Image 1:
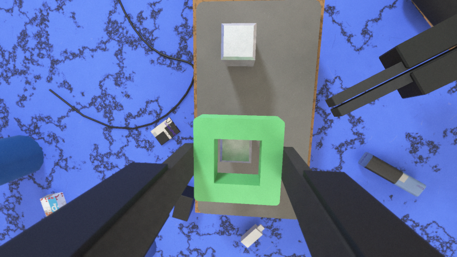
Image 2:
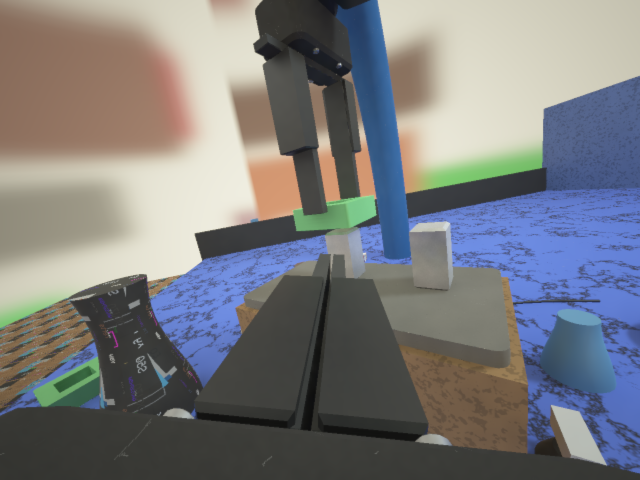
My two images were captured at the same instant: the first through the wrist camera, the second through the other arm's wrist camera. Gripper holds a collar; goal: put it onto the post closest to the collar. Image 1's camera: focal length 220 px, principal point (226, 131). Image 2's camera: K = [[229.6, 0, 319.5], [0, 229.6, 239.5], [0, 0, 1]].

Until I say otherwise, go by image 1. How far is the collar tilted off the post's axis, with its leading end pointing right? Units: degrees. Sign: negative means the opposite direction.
0

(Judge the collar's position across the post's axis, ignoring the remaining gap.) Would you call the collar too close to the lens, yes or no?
No

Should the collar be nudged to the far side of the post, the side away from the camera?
No
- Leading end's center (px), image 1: (238, 153)
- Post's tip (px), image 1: (235, 148)
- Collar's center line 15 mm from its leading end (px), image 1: (237, 160)
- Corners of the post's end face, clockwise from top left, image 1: (222, 134), (249, 135), (248, 161), (222, 160)
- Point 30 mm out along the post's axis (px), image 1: (233, 160)
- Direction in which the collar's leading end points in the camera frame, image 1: [0.09, -0.19, 0.98]
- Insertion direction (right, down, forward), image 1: [0.09, -0.19, 0.98]
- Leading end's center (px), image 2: (337, 222)
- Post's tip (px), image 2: (342, 229)
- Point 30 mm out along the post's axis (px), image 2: (337, 199)
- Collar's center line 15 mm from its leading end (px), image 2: (334, 207)
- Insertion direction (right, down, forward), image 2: [0.17, 0.96, 0.20]
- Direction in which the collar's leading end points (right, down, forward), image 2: [0.17, 0.96, 0.20]
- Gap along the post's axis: 0.8 cm
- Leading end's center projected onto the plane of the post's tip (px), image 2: (338, 230)
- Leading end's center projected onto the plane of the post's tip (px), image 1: (238, 151)
